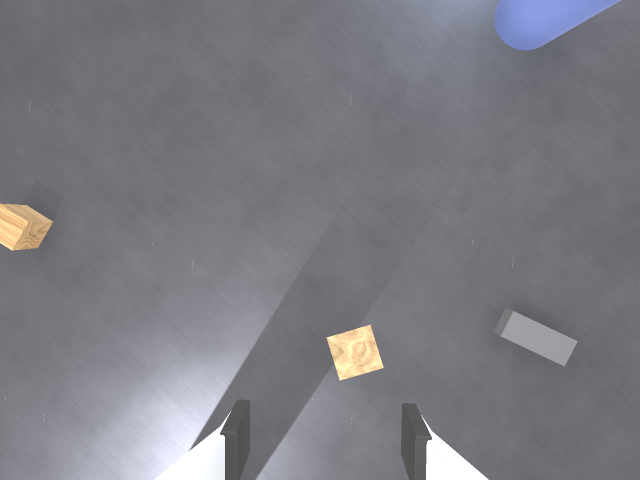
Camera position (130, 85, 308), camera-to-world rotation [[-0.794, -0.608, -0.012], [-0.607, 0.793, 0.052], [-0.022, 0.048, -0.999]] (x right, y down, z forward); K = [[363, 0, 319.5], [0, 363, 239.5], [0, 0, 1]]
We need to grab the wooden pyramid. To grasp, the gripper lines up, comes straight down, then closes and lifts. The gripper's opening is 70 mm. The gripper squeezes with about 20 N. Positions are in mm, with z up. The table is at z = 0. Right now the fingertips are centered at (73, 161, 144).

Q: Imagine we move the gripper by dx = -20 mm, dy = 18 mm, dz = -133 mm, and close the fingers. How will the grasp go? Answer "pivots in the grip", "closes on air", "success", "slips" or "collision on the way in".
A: slips

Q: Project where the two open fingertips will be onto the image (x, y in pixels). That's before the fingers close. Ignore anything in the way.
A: (290, 367) and (374, 369)

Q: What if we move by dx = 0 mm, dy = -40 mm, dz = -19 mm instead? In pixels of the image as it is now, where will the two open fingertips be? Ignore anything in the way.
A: (304, 345) and (442, 347)

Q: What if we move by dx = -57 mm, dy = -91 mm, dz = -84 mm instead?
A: (421, 305) and (525, 306)
